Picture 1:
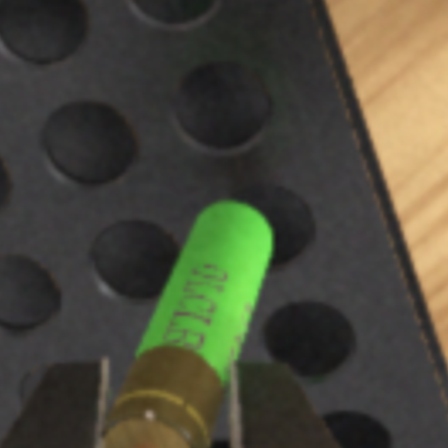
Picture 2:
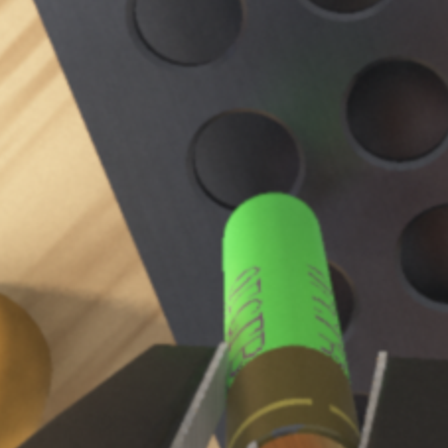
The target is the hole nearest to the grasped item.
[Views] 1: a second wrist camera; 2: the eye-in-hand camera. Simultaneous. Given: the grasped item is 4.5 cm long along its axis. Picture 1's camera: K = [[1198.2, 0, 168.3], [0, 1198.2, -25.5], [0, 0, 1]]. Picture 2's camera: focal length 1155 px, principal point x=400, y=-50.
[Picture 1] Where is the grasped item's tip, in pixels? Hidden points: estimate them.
x=233, y=236
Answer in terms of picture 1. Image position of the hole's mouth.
x=265, y=229
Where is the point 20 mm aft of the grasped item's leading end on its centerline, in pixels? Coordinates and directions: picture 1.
x=200, y=321
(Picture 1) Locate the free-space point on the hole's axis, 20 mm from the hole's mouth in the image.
x=262, y=311
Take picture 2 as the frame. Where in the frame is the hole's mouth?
x=245, y=165
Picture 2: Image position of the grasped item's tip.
x=272, y=236
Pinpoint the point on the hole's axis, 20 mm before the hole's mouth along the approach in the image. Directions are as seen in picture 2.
x=220, y=236
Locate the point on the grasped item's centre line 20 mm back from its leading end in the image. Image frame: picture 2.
x=281, y=327
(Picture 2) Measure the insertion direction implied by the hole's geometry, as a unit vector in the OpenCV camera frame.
[-0.01, -0.18, 0.98]
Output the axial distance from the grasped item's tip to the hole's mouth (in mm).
10
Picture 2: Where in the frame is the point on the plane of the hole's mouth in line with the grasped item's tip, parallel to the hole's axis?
x=280, y=201
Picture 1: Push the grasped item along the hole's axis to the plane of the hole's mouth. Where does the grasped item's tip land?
x=236, y=199
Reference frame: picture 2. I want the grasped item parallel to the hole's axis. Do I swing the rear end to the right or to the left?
left
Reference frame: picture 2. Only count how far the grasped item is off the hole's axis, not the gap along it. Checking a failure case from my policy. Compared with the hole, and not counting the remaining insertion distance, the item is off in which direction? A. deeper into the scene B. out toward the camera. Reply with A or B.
A
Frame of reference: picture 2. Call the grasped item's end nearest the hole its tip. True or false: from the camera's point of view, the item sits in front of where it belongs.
False
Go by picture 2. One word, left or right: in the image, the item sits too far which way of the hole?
right
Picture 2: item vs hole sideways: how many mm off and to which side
5 mm, right
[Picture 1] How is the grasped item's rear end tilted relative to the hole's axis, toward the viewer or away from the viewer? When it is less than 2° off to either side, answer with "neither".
neither
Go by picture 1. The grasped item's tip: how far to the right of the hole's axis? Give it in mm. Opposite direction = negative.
-4
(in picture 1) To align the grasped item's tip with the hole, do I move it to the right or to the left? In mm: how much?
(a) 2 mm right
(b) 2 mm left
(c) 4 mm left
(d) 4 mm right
d
